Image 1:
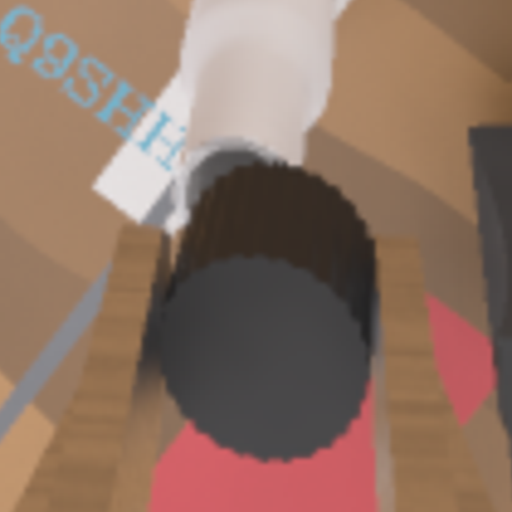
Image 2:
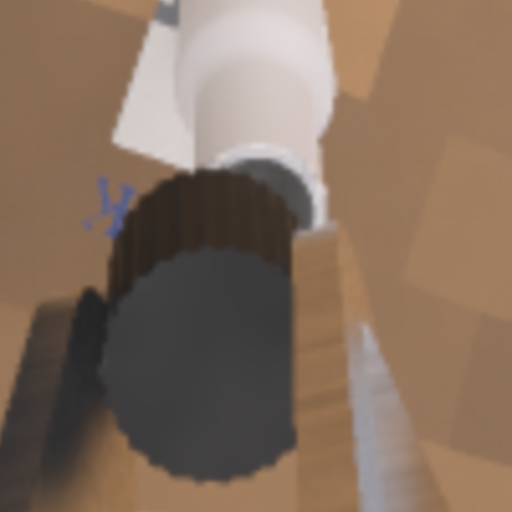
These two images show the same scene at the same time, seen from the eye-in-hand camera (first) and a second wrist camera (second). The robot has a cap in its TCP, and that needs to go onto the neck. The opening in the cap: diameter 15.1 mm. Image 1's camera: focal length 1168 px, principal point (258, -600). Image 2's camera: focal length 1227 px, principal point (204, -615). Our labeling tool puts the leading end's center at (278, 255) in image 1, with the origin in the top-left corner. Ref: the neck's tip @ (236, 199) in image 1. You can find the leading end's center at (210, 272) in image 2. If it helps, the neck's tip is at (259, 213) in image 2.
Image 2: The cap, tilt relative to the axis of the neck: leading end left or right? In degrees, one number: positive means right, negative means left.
-3
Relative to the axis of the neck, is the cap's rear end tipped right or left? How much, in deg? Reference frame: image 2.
right, 3°
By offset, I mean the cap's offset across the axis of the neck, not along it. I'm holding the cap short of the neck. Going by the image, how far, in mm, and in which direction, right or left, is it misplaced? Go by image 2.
4.7 mm, left
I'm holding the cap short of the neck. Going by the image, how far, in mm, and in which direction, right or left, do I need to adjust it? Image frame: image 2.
4.7 mm, right
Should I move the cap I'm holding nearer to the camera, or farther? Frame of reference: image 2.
I should move it nearer.
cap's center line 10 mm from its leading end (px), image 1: (264, 342)
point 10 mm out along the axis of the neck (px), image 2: (261, 286)
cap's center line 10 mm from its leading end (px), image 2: (214, 350)
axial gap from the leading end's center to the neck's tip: 0.0067 m
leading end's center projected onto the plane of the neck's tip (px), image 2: (211, 223)
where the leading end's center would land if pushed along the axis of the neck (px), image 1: (282, 205)
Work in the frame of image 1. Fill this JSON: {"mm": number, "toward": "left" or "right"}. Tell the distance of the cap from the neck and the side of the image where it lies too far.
{"mm": 4.8, "toward": "right"}
